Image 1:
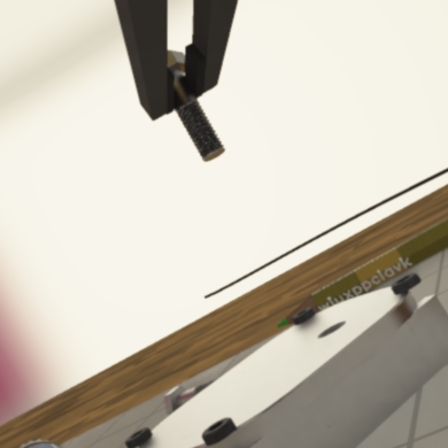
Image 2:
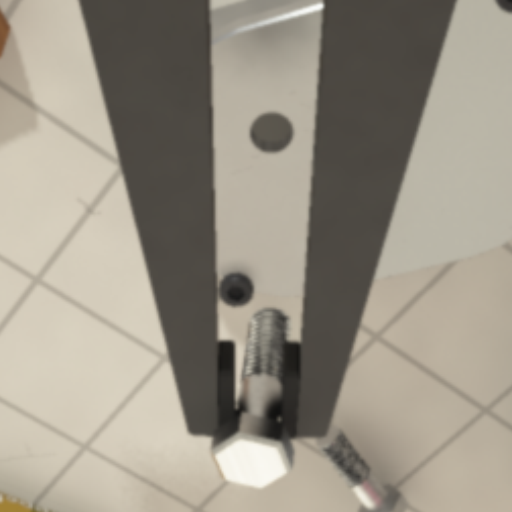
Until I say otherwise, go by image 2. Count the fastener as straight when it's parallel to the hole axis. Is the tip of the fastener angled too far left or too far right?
Too far right
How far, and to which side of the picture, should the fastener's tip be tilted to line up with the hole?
5° to the left
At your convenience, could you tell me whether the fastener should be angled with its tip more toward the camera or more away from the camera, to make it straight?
Away
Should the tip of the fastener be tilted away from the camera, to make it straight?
Yes
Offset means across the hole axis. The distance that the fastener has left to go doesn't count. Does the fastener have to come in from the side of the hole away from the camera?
Yes
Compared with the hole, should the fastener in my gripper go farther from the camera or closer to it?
It should go closer to the camera.
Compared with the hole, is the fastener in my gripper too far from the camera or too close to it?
It's too far from the camera.
